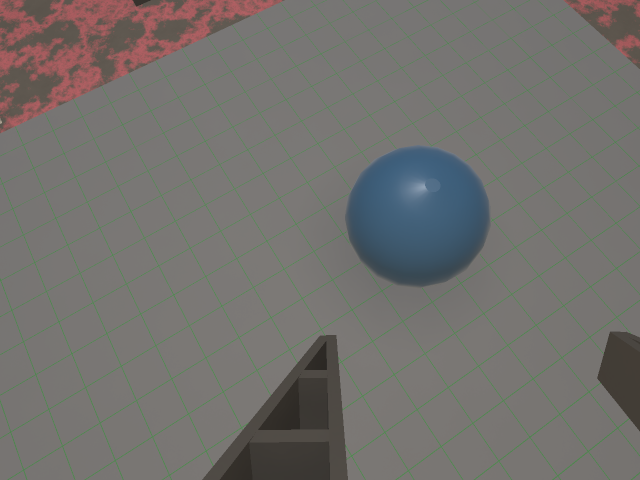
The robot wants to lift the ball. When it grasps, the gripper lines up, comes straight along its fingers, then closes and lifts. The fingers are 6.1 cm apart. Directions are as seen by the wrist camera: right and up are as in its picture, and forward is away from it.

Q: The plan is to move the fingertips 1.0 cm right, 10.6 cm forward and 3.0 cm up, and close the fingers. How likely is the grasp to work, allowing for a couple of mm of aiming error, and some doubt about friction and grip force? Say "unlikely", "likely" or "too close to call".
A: unlikely

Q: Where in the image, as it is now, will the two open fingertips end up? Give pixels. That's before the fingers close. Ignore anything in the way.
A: (348, 234) and (474, 233)

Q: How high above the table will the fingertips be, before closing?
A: 4.6 cm

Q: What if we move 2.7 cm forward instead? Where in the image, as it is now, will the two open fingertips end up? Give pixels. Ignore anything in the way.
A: (332, 332) and (540, 329)

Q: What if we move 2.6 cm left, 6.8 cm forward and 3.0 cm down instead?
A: (264, 383) and (418, 381)

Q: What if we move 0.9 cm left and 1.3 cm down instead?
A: (296, 416) and (563, 413)

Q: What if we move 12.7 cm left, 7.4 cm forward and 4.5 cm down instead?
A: (20, 414) and (168, 413)
